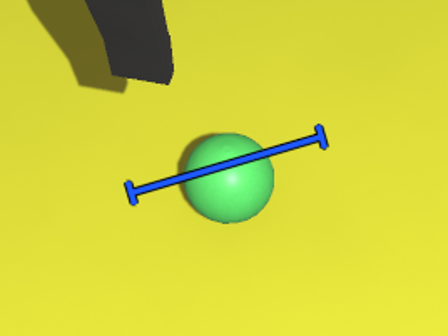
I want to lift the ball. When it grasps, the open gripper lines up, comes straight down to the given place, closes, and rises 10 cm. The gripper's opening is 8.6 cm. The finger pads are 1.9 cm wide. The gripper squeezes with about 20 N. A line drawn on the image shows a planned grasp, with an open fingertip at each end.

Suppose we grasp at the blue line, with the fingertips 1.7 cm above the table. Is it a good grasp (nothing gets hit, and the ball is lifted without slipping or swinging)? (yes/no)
yes
